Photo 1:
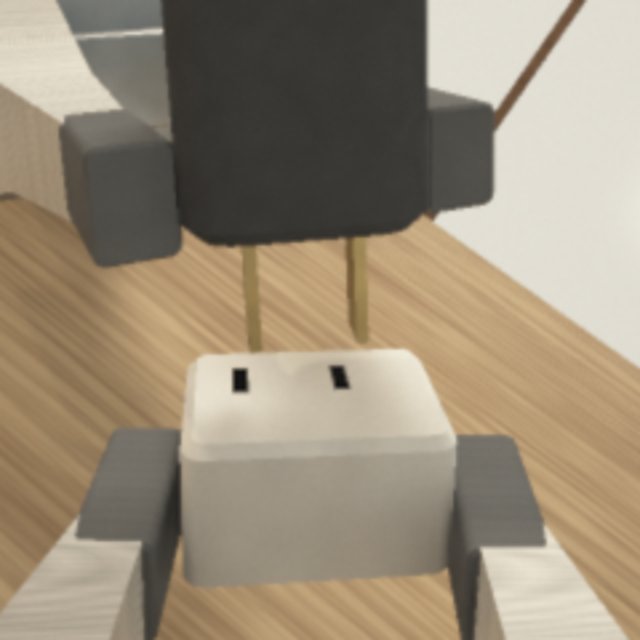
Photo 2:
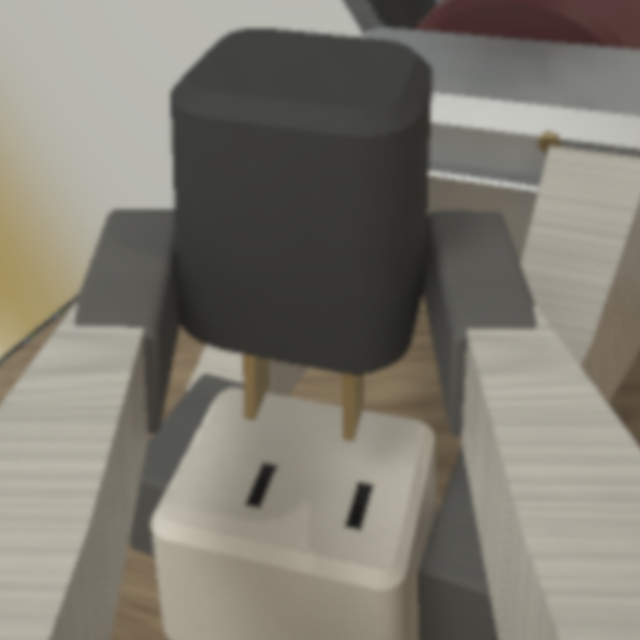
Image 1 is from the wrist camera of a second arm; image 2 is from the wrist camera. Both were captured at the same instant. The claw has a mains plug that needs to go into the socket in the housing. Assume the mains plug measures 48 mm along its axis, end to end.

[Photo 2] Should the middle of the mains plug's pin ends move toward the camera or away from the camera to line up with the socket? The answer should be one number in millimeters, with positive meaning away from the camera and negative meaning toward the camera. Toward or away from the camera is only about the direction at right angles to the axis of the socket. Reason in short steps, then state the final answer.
Photo 2: leading end at (304, 414), socket at (309, 494)
Photo 1: leading end at (306, 338), socket at (290, 378)
Let g be the gap along the axis, d the offset away from photo 2's camera, and s the offset to the right in photo 2
s ≈ 0.0 mm
In photo 2 it looks 8.8 mm out along the axis: 0.7 g + 0.71 d = 8.8
In photo 1 it looks 4.7 mm out along the axis: 0.9 g - 0.41 d - 0.18 s = 4.7
Solving: g = 7.5 mm, d = 5.0 mm
Answer: -5.0
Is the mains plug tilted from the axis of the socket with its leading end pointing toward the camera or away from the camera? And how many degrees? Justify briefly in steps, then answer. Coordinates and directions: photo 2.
If it were straight, the mains plug would be seen about 49° from end-on
It's seen about 48° from end-on
Its tail end leans 49 - 48 = 1° toward the camera, so its leading end points away from the camera
Answer: 1° away
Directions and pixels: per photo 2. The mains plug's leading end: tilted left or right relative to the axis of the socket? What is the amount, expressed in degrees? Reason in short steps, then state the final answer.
Leading end at (304, 414)
30 mm back along its center line: (304, 204)
If it were straight, that would be at (290, 202)
The difference has a component of 14.5 px right
At about 8.39 px/mm, that's 14.5 / 8.39 = 1.7 mm
Its tail end leans asin(1.7 / 30) = 3° that way, so its leading end points left
Answer: 3° left
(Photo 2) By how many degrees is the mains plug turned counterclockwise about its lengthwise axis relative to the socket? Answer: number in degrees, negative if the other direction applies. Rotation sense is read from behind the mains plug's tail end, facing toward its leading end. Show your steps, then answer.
Across its leading end, its midline runs from (251, 403) to (359, 425)
Matched to the socket, that would run from (251, 401) to (358, 426)
So it's rolled about 2° counterclockwise
Answer: 2
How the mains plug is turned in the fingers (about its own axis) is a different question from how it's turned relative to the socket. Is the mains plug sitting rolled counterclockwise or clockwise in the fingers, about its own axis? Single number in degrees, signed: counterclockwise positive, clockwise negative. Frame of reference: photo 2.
-15
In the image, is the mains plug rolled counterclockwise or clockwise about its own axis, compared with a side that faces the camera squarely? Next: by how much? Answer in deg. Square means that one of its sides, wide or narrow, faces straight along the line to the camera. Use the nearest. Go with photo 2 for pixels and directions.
15° clockwise
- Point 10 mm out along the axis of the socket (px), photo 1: (291, 305)
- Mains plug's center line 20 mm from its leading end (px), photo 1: (299, 179)
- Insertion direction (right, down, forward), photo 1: [-0.02, 0.97, 0.23]
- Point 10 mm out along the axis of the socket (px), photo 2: (305, 427)
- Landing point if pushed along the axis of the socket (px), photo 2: (307, 463)
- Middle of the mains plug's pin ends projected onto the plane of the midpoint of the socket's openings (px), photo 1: (306, 395)
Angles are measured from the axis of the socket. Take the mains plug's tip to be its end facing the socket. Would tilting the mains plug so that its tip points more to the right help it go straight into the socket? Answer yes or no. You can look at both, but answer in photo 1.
no
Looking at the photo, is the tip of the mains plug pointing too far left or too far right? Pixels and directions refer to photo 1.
It's pointing too far right.
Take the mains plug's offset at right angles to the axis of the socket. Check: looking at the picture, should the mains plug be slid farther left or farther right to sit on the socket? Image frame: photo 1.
Farther left
